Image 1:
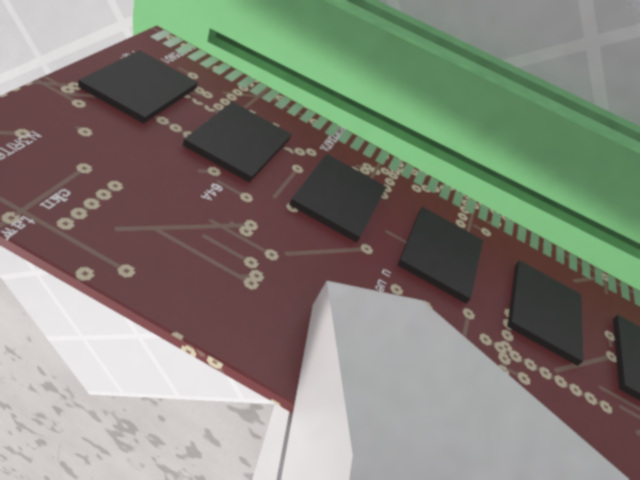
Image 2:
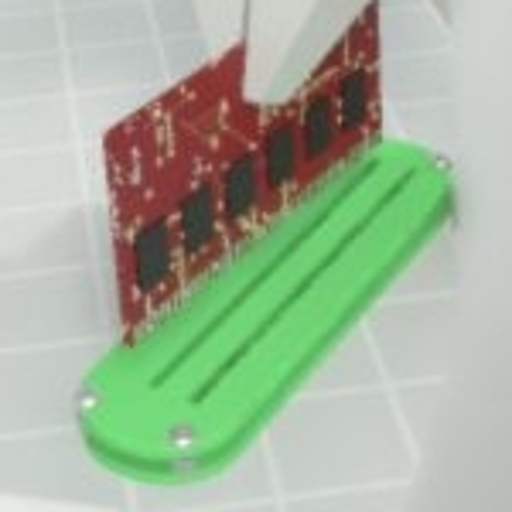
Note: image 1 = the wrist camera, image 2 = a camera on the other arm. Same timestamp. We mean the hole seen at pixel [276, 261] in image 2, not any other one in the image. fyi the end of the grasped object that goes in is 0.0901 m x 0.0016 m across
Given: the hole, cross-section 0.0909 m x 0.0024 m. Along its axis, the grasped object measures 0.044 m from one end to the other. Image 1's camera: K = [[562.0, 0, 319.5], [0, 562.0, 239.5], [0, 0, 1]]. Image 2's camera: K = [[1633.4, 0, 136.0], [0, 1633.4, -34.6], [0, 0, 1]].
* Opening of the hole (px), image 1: (461, 162)
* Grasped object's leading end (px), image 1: (427, 178)
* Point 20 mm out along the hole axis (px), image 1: (432, 232)
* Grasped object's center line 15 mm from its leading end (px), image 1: (403, 234)
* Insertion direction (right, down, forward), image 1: [0.37, -0.55, 0.75]
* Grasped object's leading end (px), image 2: (265, 234)
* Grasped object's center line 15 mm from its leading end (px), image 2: (261, 169)
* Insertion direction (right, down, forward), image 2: [0.08, 0.91, 0.42]
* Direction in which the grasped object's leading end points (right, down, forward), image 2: [0.08, 0.92, 0.38]
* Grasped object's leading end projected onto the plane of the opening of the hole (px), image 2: (267, 270)
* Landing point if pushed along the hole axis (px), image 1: (440, 151)

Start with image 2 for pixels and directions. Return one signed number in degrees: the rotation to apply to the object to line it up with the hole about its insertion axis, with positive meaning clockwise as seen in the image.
-3.0

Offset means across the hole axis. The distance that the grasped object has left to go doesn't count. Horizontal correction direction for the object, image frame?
right

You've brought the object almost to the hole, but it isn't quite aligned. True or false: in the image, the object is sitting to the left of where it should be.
True

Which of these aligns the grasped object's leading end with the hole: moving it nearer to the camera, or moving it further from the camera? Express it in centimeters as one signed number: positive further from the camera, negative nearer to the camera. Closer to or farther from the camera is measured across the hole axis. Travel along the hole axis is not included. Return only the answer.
0.31

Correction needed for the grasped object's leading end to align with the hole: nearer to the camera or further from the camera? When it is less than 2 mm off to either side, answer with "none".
Further

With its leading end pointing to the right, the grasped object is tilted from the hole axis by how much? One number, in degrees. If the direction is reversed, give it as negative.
0.5

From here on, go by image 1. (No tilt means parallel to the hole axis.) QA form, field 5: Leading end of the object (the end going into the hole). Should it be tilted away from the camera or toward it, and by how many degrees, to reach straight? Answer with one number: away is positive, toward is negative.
-1.5°

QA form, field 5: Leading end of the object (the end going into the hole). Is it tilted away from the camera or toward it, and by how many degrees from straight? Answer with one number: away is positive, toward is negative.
1.5°
